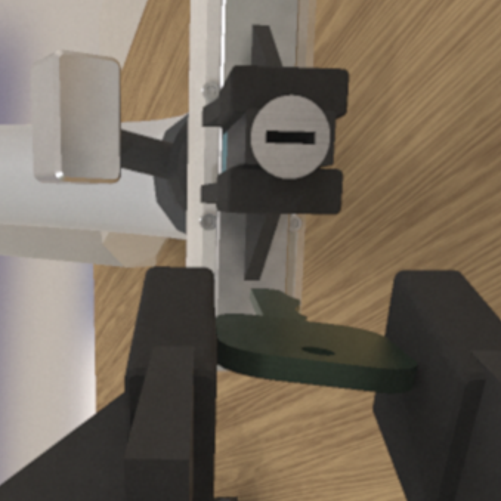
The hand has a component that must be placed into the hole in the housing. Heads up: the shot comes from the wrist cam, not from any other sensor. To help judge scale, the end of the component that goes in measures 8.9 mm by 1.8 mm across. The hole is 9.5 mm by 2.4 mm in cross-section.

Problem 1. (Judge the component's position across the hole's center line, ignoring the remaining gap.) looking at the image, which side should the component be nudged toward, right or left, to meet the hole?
right

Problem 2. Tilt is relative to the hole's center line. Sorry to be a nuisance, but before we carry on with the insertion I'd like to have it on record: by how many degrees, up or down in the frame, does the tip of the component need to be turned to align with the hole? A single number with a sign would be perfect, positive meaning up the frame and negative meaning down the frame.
-2°

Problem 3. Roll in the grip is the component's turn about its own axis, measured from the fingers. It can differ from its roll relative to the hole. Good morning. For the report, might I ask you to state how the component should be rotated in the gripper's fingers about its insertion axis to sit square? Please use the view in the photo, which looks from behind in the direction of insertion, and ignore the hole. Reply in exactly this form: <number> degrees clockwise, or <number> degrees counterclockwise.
6 degrees counterclockwise

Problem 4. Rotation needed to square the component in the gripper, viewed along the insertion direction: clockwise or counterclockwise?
Counterclockwise

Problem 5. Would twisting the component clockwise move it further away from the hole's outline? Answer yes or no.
Yes

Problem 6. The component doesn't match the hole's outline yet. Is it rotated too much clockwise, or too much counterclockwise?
It's rotated too much clockwise.

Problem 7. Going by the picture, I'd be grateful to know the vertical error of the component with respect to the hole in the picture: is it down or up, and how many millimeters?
Down, 29 mm

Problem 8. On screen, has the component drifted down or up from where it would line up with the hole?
Down

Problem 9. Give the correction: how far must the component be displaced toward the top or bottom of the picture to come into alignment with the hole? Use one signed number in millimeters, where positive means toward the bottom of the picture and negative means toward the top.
-29 mm

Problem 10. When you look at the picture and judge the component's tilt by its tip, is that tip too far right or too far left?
The tip is too far right.

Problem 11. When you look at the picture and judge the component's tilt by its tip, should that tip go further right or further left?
The tip should go further left.

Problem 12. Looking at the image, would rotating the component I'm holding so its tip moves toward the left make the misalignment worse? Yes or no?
No
